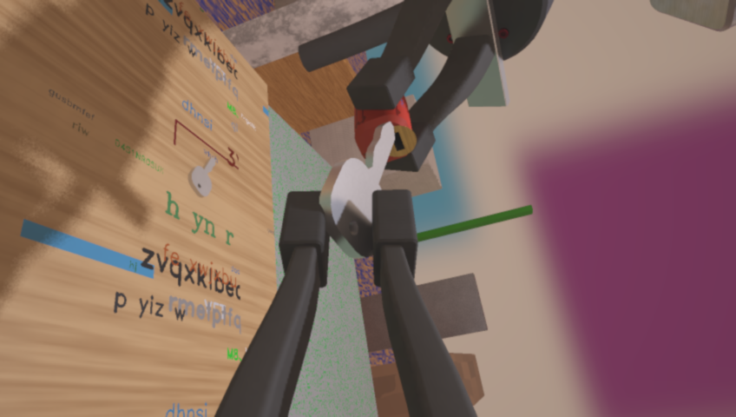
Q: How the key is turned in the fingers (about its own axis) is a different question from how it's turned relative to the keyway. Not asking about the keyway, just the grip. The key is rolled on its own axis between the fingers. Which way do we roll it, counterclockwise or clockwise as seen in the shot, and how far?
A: Clockwise, 30°
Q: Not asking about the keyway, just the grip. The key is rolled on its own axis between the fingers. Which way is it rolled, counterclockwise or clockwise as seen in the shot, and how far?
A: Counterclockwise, 30°
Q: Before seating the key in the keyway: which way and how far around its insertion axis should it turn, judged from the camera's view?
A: clockwise 9°
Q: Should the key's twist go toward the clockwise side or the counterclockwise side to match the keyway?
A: clockwise
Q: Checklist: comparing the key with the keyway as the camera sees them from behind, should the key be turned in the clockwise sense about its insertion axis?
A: Yes
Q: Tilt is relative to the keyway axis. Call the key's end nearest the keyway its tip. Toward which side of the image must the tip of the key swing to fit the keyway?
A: Left
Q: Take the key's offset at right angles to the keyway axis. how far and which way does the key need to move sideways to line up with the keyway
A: 3 mm right
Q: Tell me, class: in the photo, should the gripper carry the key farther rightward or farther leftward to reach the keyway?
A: It should carry it farther rightward.
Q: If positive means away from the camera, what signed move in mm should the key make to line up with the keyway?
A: +14 mm
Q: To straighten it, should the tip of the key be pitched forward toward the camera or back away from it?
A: The tip should be pitched back away from the camera.
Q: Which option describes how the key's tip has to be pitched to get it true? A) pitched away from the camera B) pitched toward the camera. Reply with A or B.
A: A
